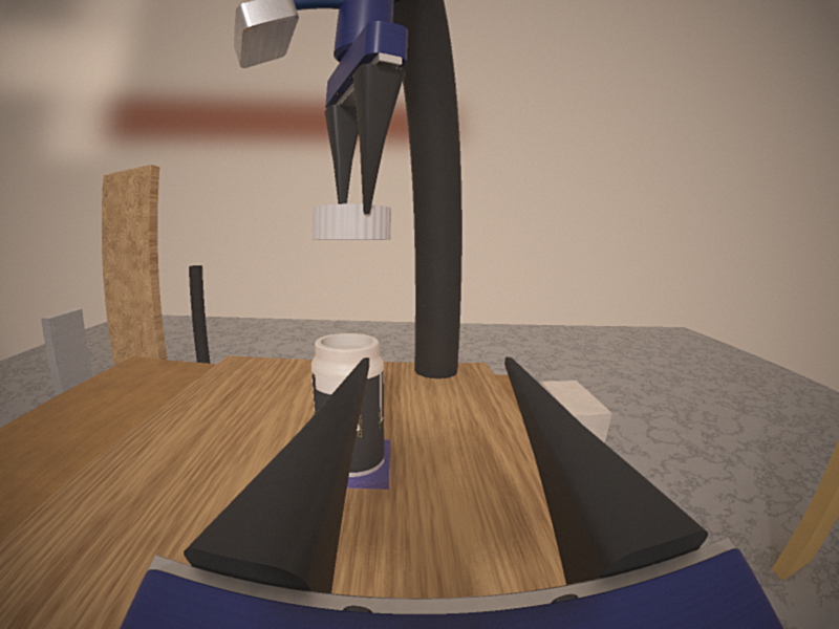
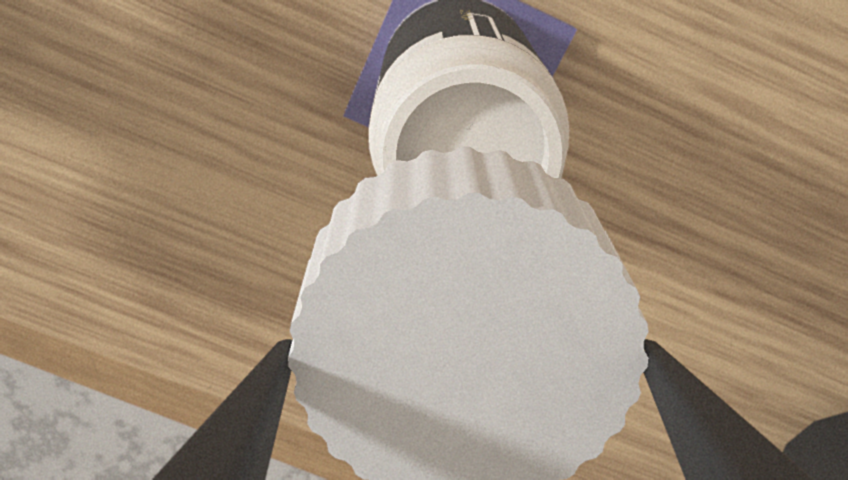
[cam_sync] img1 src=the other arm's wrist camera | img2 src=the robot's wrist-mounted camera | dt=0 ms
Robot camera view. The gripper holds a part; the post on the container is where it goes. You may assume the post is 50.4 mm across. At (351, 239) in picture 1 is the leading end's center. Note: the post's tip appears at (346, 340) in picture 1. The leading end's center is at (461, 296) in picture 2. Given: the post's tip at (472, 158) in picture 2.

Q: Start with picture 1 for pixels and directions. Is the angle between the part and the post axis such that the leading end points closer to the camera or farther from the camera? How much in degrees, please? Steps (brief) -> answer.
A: If it were straight, the part would be seen about 90° from end-on
It's seen about 90° from end-on
Its tail end leans 90 - 90 = 0°
Final answer: 0°
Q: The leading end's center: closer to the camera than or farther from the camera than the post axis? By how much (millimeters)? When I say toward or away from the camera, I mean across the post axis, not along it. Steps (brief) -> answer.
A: Picture 1: leading end at (351, 239), post at (346, 340)
Picture 2: leading end at (461, 296), post at (472, 158)
Let g be the gap along the axis, d the offset away from picture 1's camera, and s the offset to the right in picture 1
s ≈ 3.6 mm
In picture 1 it looks 74.2 mm out along the axis: 0.96 g + 0.27 d = 74.2
In picture 2 it looks -6.3 mm across the axis (right is positive): 0.89 d - 0.45 s = -6.3
Solving: g = 78.8 mm, d = -5.3 mm
Final answer: Closer, 5.3 mm
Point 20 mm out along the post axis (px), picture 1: (346, 315)
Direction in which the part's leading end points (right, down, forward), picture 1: [-0.03, 0.98, 0.19]
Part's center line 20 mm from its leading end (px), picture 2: (467, 351)
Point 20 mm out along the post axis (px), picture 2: (476, 182)
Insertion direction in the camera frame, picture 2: [0.00, -0.39, 0.92]
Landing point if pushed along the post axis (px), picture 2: (449, 165)
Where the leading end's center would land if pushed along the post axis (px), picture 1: (351, 342)
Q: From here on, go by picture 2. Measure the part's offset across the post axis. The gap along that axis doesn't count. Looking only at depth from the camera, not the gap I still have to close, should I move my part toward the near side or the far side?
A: Toward the near side.
